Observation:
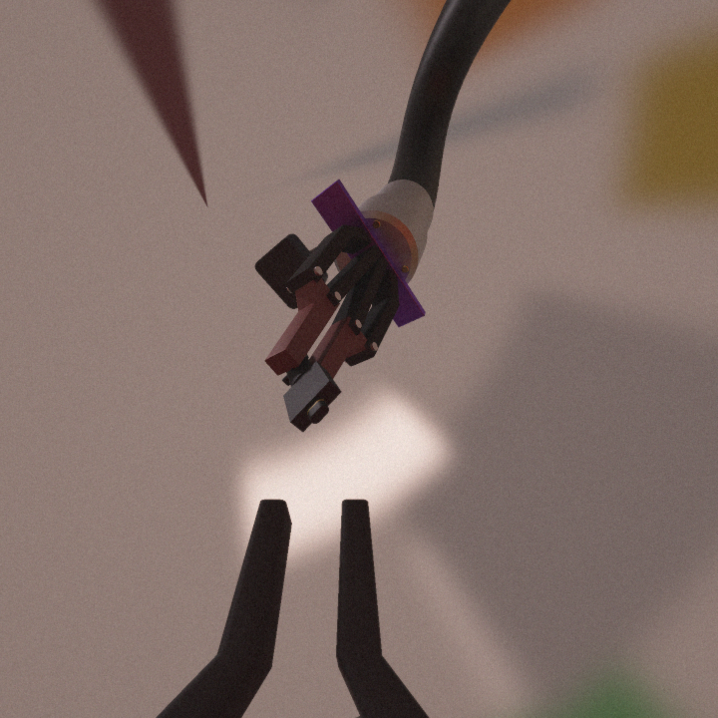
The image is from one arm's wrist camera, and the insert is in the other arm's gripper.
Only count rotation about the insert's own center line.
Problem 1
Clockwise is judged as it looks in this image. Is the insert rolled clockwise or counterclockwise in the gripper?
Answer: Counterclockwise
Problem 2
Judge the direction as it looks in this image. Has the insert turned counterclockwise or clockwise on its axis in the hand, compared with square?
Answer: Counterclockwise
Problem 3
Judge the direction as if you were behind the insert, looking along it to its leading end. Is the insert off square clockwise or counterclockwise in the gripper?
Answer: Clockwise
